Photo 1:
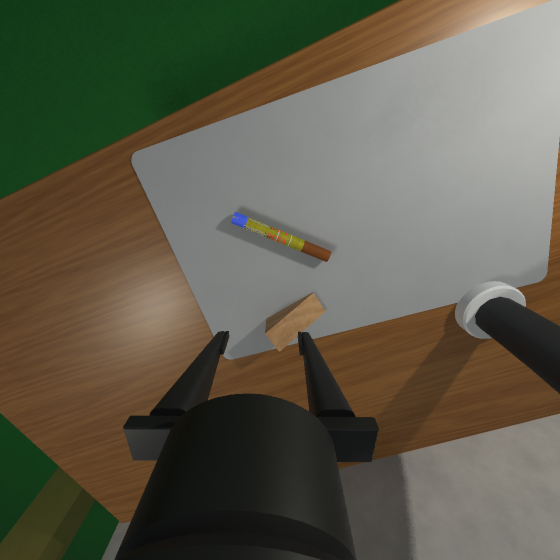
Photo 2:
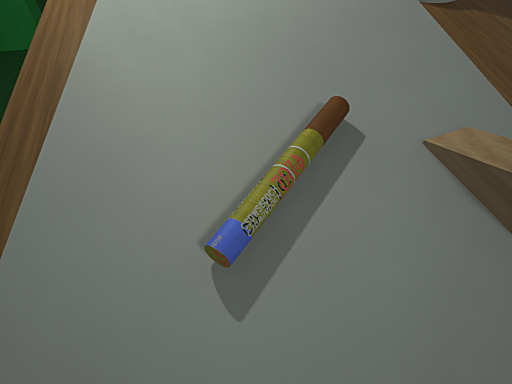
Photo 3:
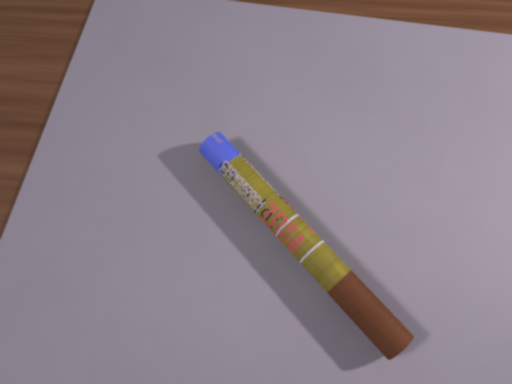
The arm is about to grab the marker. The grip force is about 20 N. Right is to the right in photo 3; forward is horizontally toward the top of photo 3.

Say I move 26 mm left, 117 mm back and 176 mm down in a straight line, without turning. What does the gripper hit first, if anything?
The wedge
